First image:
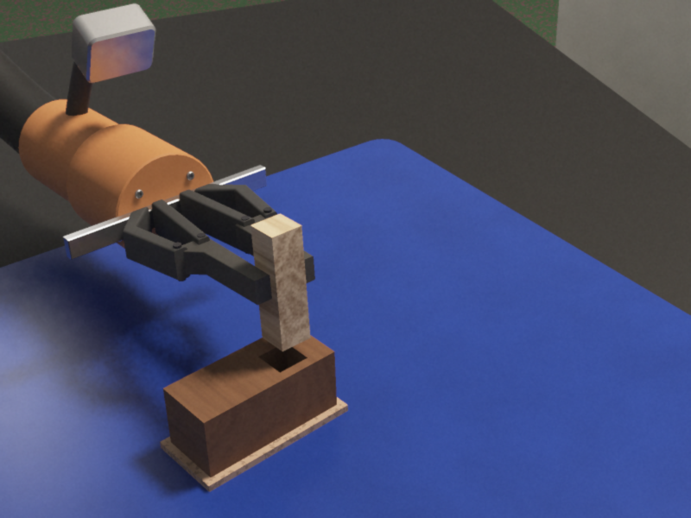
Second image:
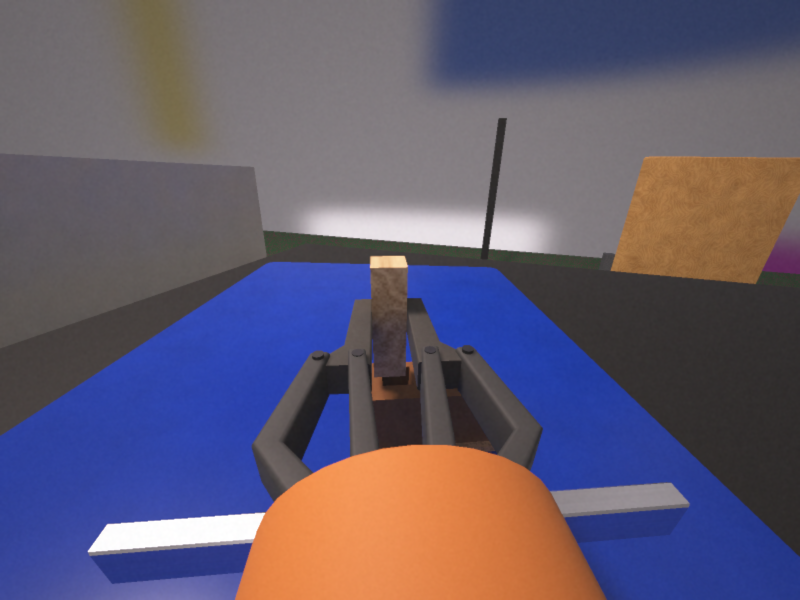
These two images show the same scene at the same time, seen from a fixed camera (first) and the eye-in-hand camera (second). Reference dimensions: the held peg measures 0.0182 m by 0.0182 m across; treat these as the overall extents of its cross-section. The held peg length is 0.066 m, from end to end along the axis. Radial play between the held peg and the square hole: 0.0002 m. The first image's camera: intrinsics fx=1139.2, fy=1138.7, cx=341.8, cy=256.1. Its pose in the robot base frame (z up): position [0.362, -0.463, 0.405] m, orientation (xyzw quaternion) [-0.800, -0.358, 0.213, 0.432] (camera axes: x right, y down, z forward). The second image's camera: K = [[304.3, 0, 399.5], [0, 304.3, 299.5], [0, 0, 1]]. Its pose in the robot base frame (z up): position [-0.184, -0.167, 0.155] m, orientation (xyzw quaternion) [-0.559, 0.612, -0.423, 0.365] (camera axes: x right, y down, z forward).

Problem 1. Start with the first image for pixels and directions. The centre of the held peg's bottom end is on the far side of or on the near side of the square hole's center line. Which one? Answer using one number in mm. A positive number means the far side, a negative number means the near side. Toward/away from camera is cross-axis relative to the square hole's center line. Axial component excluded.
5

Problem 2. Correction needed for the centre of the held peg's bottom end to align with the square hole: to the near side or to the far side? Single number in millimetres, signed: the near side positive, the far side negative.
5

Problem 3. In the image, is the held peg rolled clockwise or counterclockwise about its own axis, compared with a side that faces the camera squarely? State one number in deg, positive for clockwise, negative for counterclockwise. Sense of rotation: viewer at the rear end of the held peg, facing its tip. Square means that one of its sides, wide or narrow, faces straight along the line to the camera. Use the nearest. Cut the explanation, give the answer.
-34

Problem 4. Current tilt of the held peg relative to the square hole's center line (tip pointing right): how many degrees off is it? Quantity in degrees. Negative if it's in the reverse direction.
1

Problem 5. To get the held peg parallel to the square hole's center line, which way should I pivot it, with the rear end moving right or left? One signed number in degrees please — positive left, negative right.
-1

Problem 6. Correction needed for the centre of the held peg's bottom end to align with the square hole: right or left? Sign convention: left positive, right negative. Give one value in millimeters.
2

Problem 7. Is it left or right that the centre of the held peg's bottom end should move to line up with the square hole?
left

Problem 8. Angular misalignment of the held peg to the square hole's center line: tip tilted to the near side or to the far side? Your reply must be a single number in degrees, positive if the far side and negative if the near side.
-4
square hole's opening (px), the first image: (282, 357)
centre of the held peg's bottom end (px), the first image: (286, 337)
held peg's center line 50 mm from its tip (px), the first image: (278, 254)
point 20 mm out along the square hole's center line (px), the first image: (280, 326)
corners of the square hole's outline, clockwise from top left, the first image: (258, 356), (285, 342), (307, 357), (279, 372)
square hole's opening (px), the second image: (396, 375)
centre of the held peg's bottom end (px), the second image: (389, 366)
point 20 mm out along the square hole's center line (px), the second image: (397, 347)
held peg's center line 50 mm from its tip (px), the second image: (388, 291)
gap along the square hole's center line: 9 mm
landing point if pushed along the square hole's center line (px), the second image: (389, 378)
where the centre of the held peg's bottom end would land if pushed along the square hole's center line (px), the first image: (287, 351)

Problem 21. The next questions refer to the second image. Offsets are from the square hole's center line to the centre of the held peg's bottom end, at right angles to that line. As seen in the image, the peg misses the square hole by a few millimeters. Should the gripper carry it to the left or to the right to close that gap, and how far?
To the right, 5 mm

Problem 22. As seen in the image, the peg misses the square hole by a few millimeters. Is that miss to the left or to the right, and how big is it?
To the left, 5 mm
